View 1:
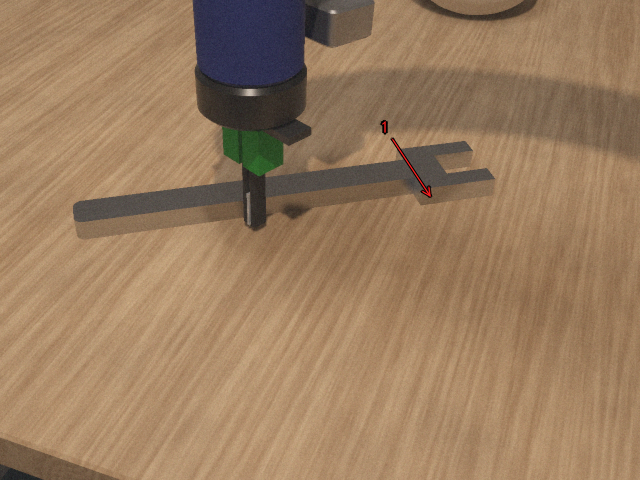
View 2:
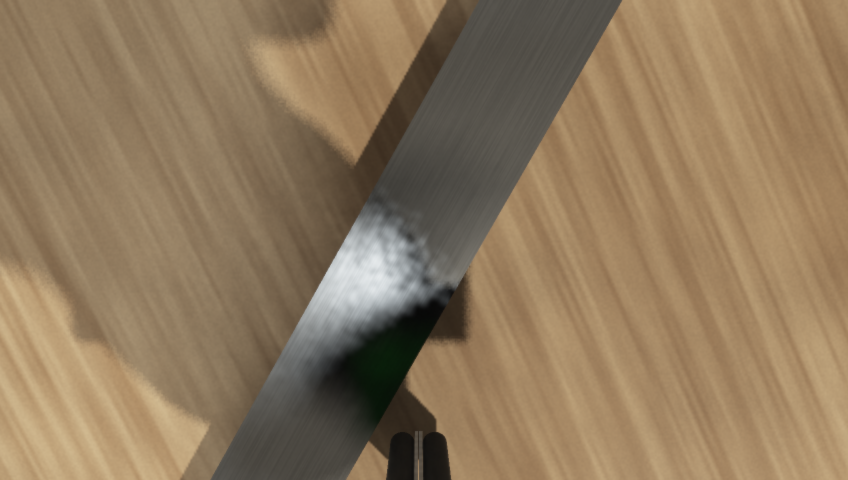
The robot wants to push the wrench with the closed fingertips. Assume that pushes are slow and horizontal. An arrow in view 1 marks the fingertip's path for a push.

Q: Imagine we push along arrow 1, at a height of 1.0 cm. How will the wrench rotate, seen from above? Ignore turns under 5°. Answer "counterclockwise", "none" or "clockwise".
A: clockwise
